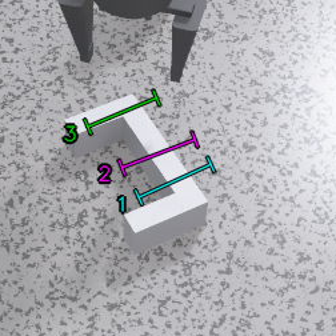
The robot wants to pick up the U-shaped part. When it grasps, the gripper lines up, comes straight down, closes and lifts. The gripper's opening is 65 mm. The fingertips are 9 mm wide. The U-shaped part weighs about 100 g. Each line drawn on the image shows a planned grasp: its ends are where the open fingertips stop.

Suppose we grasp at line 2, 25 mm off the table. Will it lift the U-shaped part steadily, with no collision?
Yes
